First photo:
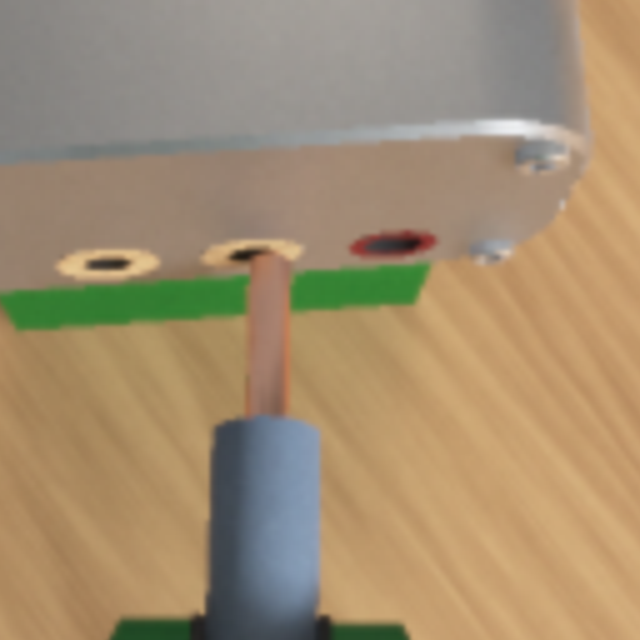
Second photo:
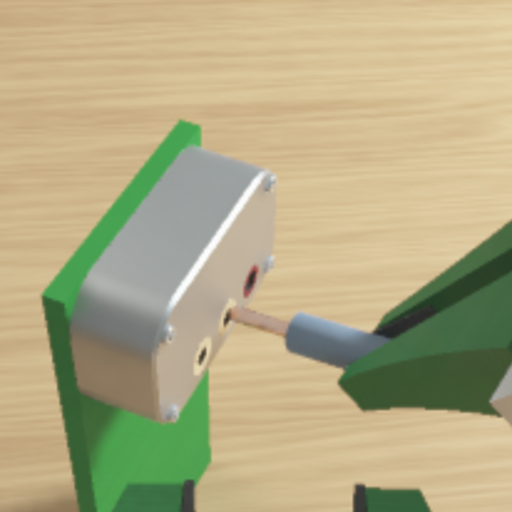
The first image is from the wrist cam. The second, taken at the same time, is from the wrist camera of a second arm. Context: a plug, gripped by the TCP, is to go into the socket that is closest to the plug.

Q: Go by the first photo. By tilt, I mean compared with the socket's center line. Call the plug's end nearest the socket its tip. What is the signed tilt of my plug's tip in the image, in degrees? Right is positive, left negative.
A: 6°
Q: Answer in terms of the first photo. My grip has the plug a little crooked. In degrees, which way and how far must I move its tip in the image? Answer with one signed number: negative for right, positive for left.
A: 6°
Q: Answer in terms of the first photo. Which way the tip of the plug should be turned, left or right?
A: It should be turned to the left.
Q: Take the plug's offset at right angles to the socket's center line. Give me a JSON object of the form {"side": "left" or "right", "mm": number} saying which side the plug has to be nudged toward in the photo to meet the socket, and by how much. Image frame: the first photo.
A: {"side": "left", "mm": 1.8}
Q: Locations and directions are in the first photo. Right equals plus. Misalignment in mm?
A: 1.8 mm
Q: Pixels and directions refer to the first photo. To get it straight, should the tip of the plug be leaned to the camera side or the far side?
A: Lean it 10° to the camera side.
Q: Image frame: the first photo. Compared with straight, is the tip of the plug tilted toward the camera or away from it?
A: The tip is tilted 10° away from the camera.
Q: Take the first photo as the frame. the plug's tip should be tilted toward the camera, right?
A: yes
